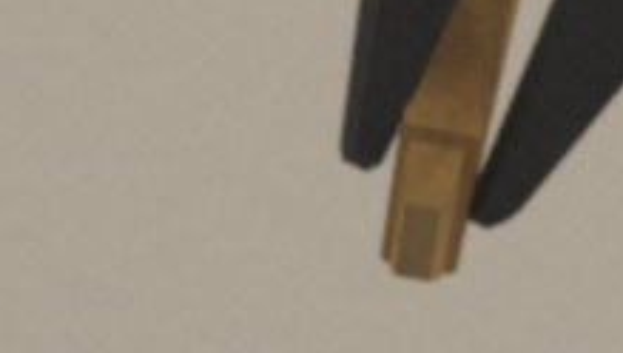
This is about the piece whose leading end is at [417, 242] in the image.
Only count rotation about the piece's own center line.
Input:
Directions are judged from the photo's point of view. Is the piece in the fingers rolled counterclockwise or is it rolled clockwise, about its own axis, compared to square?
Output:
counterclockwise
